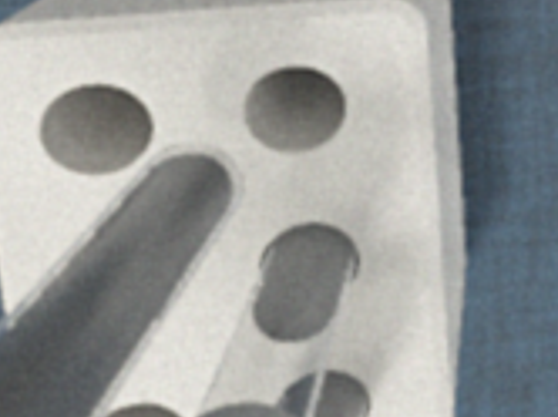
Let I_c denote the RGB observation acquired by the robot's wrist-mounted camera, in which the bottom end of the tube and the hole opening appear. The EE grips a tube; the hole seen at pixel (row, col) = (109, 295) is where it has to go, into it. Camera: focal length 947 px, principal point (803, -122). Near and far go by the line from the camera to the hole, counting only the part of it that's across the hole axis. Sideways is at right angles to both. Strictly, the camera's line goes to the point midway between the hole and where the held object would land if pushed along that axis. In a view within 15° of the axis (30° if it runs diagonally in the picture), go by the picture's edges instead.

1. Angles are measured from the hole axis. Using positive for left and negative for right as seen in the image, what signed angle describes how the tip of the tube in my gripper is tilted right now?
-2°
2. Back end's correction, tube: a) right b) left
a
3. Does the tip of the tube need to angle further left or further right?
Further left
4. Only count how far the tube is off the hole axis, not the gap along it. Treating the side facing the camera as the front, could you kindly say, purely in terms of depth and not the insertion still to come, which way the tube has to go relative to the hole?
Toward the front
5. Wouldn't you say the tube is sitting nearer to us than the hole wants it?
No
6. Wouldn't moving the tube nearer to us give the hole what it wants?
Yes
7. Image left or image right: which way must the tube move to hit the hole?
Image right
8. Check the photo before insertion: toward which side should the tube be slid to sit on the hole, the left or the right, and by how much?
The right, 5 mm
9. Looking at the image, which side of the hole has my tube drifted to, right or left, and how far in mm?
Left, 5 mm
